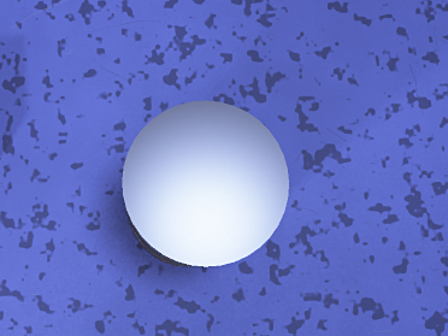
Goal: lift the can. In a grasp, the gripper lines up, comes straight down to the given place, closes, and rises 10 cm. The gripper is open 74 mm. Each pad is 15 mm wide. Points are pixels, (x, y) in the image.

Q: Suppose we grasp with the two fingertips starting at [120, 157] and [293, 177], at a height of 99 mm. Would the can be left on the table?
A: No.
